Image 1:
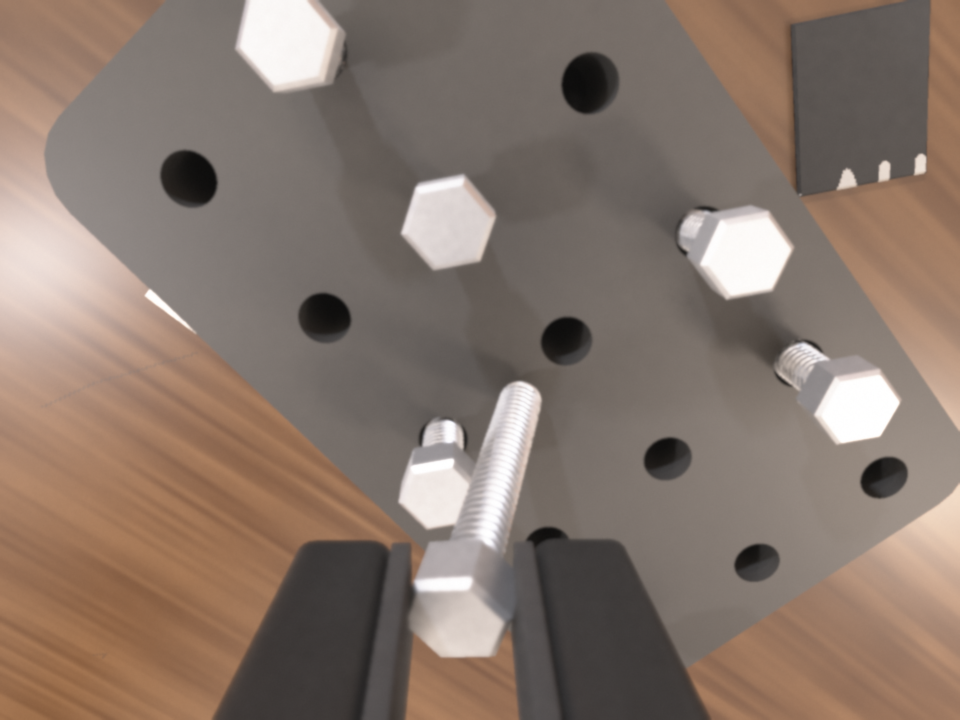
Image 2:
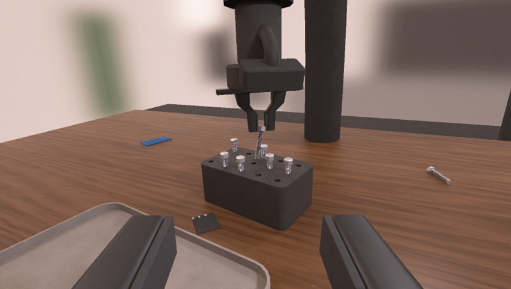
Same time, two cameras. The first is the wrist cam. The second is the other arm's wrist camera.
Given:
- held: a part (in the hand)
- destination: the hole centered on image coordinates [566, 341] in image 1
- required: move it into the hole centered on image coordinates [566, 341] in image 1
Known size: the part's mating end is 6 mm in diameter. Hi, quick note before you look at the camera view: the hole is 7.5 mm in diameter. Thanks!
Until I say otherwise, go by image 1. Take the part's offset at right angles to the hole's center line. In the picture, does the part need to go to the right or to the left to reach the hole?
It needs to go to the right.
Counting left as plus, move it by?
-9 mm
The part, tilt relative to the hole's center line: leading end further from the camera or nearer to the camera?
nearer
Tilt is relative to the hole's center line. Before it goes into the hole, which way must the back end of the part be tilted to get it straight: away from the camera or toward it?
The back end must be tilted 3° toward the camera.
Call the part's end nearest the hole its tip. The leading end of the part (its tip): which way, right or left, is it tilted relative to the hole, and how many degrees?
Right, 14°
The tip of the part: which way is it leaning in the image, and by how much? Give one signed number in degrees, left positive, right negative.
-14°
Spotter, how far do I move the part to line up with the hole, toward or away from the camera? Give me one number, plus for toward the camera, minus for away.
+5 mm
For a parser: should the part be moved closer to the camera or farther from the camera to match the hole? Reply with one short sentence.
It should be moved closer to the camera.
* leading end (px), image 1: (521, 398)
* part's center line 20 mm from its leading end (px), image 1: (496, 480)
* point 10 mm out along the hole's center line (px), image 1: (577, 365)
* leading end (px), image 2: (256, 158)
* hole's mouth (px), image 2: (253, 163)
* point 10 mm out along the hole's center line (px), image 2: (252, 155)
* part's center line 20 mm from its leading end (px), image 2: (259, 143)
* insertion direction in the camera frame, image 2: [0.03, 0.94, 0.33]
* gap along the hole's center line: 3 mm
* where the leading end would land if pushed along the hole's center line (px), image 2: (256, 160)
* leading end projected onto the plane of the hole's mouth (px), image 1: (519, 392)
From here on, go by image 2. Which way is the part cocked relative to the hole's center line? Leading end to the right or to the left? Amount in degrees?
left, 11°
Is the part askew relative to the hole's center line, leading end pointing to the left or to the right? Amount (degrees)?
left, 11°
